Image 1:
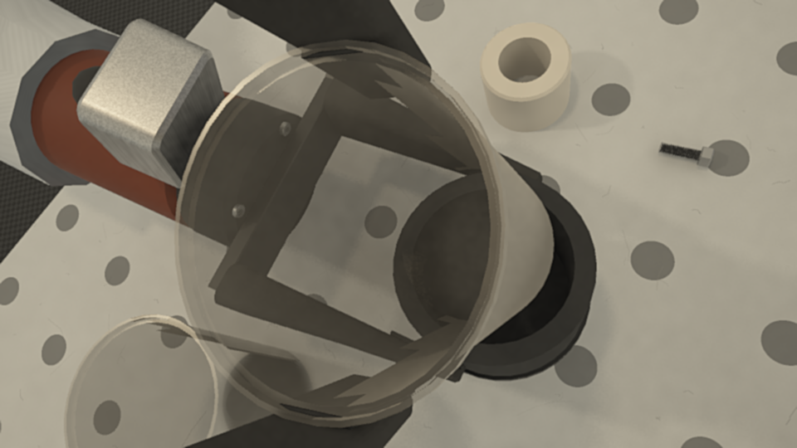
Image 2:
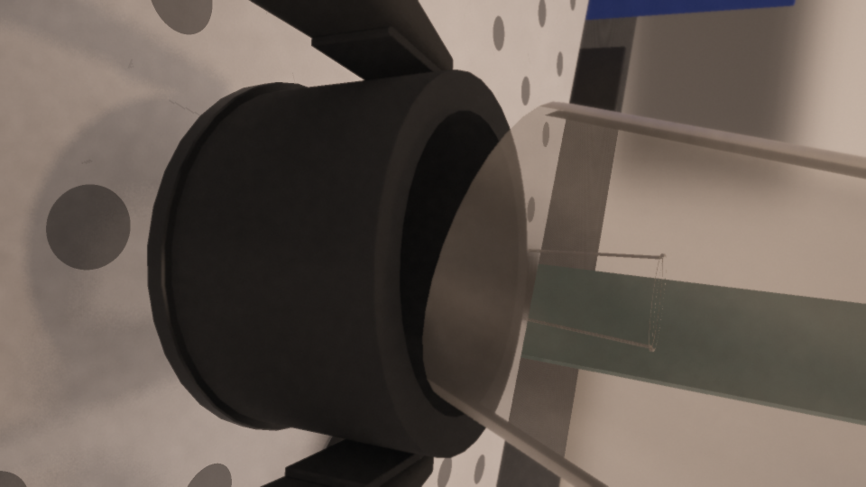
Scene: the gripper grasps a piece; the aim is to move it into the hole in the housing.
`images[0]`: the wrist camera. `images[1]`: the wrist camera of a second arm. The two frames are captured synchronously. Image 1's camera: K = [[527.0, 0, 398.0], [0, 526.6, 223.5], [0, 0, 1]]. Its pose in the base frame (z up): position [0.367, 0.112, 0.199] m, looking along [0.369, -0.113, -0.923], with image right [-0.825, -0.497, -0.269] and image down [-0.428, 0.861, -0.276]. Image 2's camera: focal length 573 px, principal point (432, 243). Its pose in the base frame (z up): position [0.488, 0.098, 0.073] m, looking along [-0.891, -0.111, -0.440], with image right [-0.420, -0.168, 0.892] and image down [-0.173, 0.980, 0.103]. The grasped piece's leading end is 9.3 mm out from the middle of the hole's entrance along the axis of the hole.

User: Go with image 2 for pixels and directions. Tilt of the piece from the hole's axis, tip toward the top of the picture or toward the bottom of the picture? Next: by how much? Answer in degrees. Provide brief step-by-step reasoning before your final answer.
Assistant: Tip at (516, 257)
30 mm back along its center line: (723, 341)
If it were straight, that would be at (739, 265)
The difference has a component of 76.0 px toward the bottom of the picture
At about 7.8 px/mm, that's 76.0 / 7.8 = 9.7 mm
Its rear end leans asin(9.7 / 30) = 19° that way, so its tip points toward the top of the picture
Answer: 19 degrees up
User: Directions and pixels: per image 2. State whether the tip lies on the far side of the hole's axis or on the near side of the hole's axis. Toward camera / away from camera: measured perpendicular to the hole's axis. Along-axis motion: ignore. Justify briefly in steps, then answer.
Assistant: Image 2: tip at (516, 257), hole at (473, 262)
Image 1: tip at (472, 244), hole at (490, 262)
Let g be the gap along the axis, d the offset away from image 2's camera, and s the offset downward in image 2
s ≈ -1.1 mm
In image 2 it looks 6.6 mm out along the axis: 0.93 g + 0.37 d = 6.6
In image 1 it looks -3.7 mm across the axis (right is positive): 0.81 d - 0.59 s = -3.7
Solving: g = 9.2 mm, d = -5.4 mm
Answer: Near side
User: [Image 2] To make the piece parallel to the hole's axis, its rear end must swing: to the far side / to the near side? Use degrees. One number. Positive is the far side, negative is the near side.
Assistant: 4
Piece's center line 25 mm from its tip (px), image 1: (443, 241)
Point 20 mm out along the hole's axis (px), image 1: (484, 242)
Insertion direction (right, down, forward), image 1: [0.24, 0.35, 0.91]
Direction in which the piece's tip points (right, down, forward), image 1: [0.42, 0.06, 0.91]
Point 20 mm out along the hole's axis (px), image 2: (594, 267)
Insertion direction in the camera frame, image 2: [-0.90, -0.02, 0.44]
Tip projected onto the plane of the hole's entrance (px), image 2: (460, 255)
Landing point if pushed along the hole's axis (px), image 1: (475, 253)
